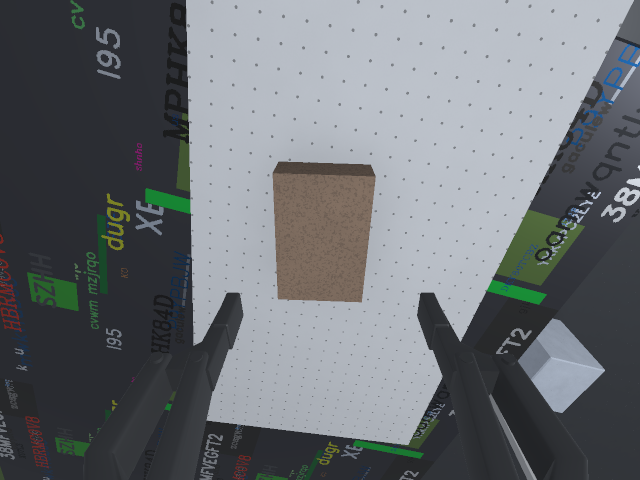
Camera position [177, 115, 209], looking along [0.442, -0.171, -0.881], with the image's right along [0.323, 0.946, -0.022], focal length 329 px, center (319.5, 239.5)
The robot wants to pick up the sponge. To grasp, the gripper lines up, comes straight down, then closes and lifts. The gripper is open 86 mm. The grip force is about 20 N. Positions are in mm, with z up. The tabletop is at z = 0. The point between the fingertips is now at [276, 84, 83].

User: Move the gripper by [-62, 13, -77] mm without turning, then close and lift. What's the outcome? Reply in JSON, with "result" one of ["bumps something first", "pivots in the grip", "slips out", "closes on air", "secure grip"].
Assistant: {"result": "closes on air"}

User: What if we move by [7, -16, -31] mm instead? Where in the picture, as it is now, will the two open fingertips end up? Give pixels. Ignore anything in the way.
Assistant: [235, 285] and [381, 284]

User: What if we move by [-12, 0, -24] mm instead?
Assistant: [243, 259] and [403, 258]
